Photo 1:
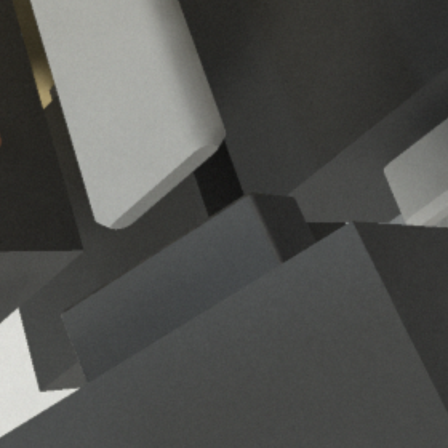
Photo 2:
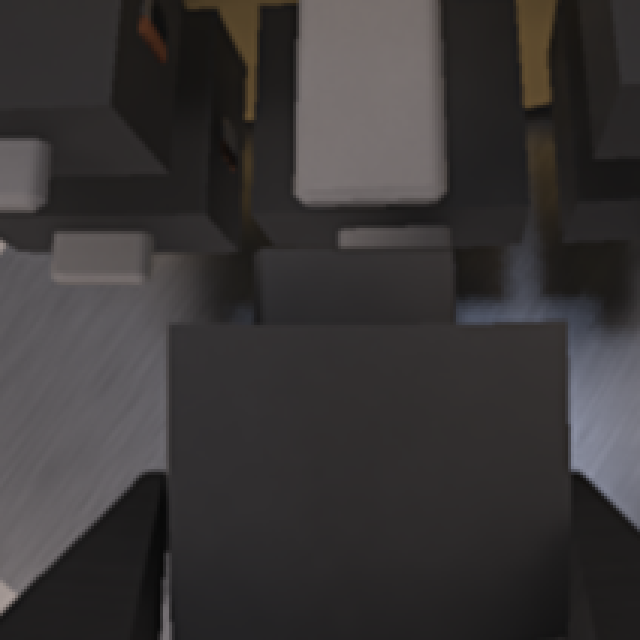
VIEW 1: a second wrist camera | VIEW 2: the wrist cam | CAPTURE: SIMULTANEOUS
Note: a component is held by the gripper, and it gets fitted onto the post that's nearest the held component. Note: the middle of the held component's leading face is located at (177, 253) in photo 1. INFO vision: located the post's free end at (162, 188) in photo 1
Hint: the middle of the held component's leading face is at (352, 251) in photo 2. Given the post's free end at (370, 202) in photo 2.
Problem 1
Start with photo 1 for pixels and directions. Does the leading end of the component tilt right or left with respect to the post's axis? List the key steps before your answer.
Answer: Leading end at (177, 253)
10 mm back along its center line: (222, 356)
If it were straight, that would be at (211, 358)
The difference has a component of 11.1 px right
At about 11.63 px/mm, that's 11.1 / 11.63 = 1.0 mm
Its tail end leans asin(1.0 / 10) = 6° that way, so its leading end points left
=> Left
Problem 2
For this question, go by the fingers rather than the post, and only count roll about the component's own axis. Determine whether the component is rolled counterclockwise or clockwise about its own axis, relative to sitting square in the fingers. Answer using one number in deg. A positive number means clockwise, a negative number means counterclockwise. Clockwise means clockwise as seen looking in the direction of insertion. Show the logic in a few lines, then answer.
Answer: Across its leading end, its midline runs from (85, 311) to (273, 192)
Square in the fingers, that would run from (101, 309) to (260, 192)
So it's rolled about 12° clockwise
=> 12
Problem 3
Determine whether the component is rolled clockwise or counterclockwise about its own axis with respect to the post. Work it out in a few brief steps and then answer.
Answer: Across its leading end, its midline runs from (85, 311) to (273, 192)
Matched to the post, that would run from (109, 308) to (252, 193)
So it's rolled about 17° clockwise
=> Clockwise
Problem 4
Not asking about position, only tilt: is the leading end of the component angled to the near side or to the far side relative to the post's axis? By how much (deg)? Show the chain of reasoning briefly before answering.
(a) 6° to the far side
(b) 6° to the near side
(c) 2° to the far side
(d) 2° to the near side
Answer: Leading end at (177, 253)
10 mm back along its center line: (222, 356)
If it were straight, that would be at (211, 358)
The difference has a component of 3.3 px to the far side
At about 3.2 px/mm, that's 3.3 / 3.2 = 1.0 mm
Its tail end leans asin(1.0 / 10) = 6° that way, so its leading end points to the near side
=> b
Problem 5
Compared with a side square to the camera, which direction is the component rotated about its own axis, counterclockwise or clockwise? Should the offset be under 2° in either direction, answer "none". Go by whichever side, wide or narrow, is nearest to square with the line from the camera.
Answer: Counterclockwise
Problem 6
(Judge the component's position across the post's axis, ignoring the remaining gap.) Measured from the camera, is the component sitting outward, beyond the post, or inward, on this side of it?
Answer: Outward
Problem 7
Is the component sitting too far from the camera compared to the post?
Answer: Yes
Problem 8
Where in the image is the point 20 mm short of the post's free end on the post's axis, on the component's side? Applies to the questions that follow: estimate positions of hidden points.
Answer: (231, 399)
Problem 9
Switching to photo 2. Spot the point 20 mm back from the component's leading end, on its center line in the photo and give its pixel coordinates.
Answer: (353, 424)
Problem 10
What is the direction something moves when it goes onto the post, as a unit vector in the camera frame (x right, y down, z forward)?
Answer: [0.00, -0.92, 0.40]
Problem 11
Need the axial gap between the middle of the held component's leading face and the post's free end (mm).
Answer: 5.4
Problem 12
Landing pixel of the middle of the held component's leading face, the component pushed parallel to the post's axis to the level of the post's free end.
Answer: (352, 206)
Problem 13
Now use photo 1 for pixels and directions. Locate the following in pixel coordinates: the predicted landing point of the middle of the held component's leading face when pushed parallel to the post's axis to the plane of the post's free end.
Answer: (160, 201)
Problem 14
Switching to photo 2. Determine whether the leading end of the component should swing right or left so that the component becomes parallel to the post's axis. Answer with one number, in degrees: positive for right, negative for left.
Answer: 0
